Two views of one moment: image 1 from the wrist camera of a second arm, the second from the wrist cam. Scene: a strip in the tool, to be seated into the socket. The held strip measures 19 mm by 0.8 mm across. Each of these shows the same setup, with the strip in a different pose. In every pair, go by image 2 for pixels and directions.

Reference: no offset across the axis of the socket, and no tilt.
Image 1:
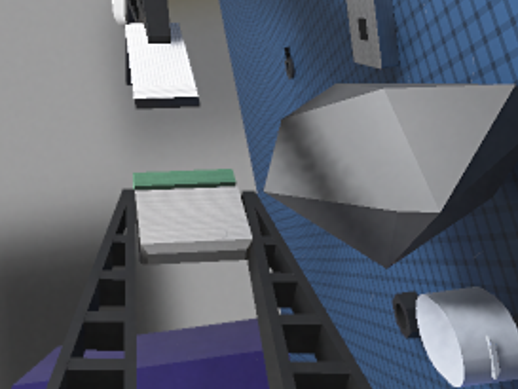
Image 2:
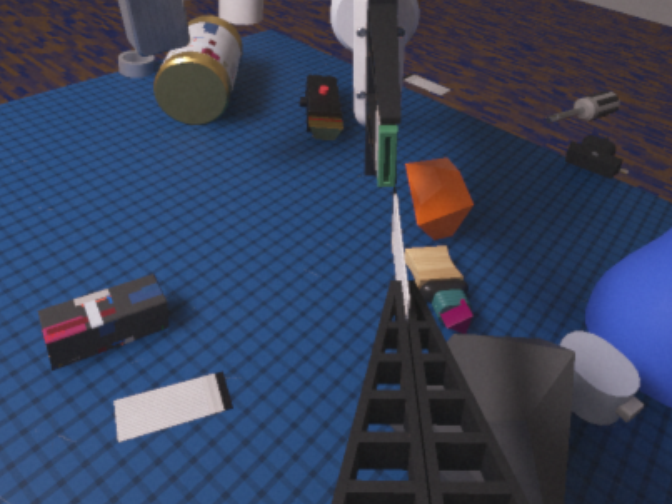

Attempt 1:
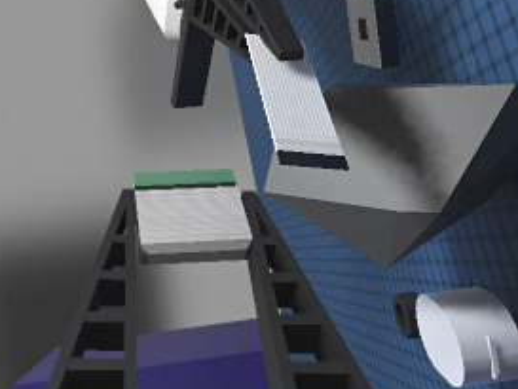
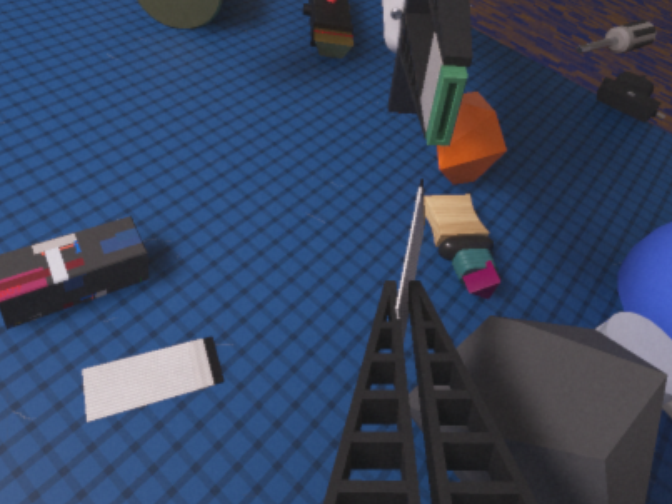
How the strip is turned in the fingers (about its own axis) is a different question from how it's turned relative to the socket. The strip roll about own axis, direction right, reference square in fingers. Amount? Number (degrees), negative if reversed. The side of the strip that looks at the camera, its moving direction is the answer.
-7

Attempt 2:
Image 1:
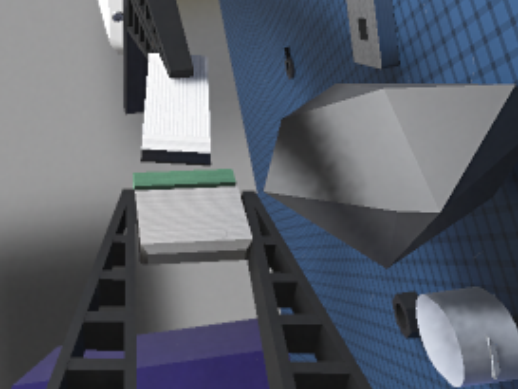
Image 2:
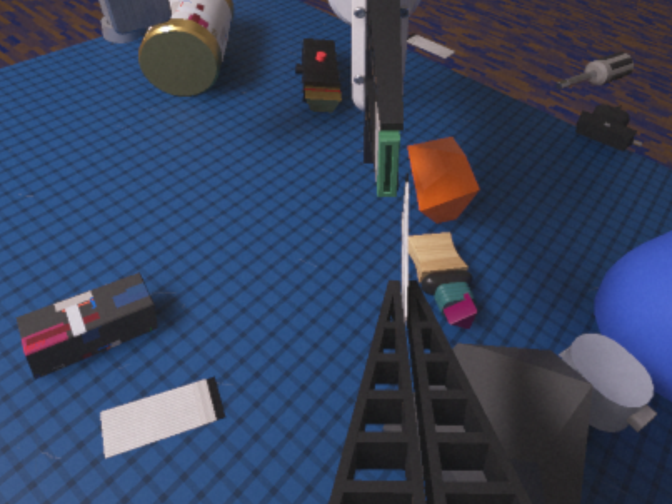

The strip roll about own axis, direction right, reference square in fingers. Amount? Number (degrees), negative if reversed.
0

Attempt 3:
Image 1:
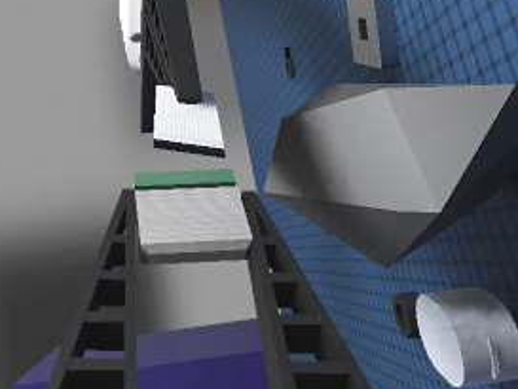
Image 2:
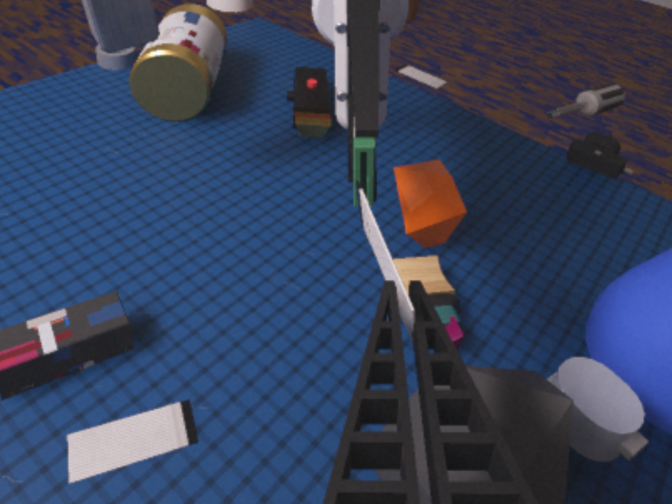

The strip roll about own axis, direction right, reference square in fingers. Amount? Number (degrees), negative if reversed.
-6
